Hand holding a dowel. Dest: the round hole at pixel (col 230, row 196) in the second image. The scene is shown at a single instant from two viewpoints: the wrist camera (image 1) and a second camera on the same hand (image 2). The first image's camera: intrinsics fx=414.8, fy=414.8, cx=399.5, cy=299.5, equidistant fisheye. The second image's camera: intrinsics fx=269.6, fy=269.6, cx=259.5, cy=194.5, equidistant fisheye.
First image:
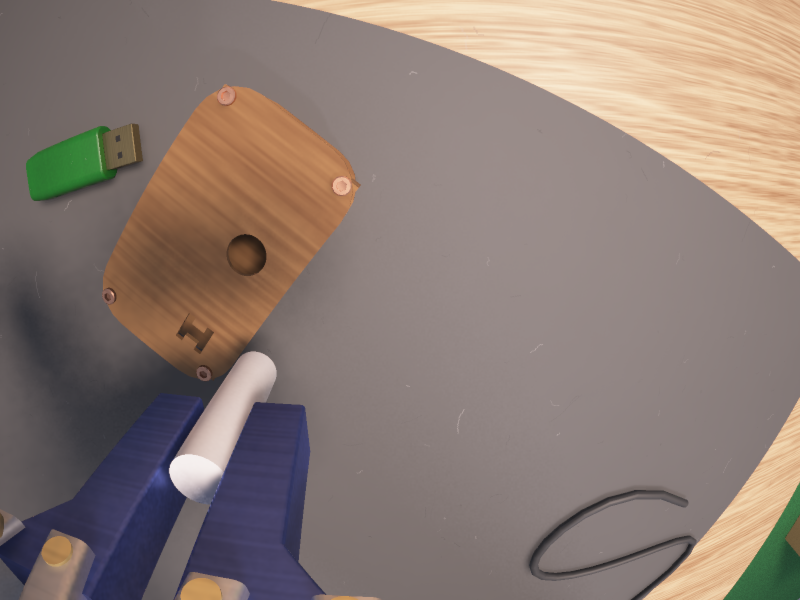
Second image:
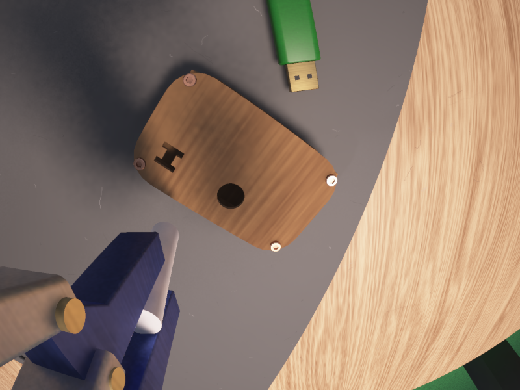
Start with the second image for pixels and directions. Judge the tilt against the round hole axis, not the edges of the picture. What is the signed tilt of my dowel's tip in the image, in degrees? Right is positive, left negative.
-4°
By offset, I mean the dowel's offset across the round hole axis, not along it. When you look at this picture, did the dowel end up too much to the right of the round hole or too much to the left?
left
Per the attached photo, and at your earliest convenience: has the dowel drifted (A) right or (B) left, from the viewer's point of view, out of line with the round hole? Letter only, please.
B
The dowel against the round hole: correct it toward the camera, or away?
toward the camera
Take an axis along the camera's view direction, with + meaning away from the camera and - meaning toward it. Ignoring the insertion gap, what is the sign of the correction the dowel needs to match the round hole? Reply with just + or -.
-
